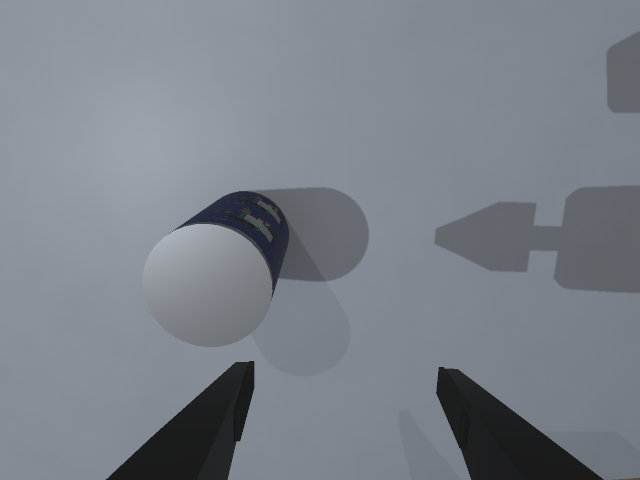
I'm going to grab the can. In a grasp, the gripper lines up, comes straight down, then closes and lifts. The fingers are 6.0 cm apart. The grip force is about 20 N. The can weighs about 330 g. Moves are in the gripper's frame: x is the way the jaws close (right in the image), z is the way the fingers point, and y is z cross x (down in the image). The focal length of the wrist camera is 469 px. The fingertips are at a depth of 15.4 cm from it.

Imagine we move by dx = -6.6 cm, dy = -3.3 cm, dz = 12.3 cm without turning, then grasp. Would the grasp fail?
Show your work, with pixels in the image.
Open fingertips: (169, 206) and (275, 209)
Their height above the table: 8.5 cm
Way in: clear.
The fingers overlap it by 3.7 cm from their tips.
They meet a corner or a slope.
That's too steep for friction to hold.
Answer: Yes

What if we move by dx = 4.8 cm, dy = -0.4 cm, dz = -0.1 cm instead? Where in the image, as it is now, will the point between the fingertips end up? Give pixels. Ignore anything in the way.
(494, 371)

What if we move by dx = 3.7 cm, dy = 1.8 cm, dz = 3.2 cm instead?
(431, 378)

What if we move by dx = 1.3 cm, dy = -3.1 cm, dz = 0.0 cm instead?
(390, 289)
